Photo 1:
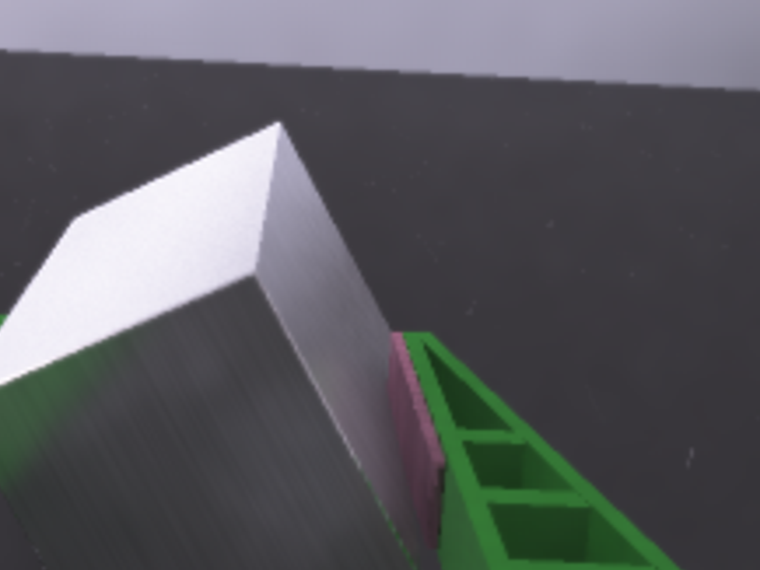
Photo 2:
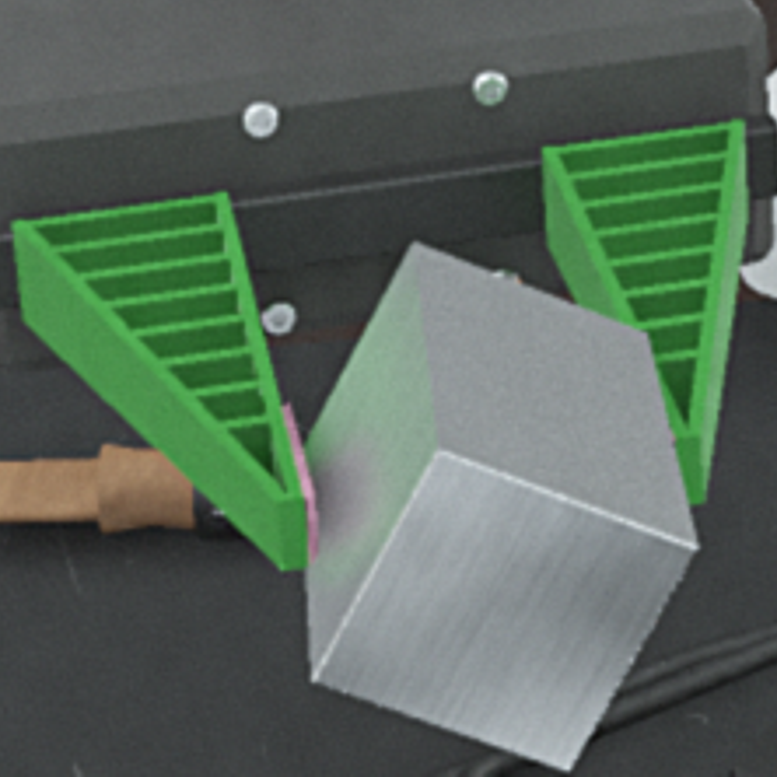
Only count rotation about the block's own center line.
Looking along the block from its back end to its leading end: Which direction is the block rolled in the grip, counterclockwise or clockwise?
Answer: Counterclockwise
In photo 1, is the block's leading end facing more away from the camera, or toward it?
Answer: Away
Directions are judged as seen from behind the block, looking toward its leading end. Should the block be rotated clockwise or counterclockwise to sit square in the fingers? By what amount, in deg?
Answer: Clockwise, 29°
